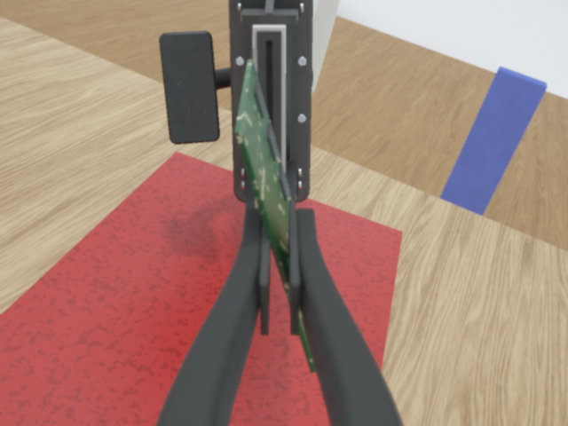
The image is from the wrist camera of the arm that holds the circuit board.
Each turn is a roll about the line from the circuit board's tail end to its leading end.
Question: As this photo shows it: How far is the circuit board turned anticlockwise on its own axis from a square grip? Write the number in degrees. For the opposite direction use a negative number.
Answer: 15

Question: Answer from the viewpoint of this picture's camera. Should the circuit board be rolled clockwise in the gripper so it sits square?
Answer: yes
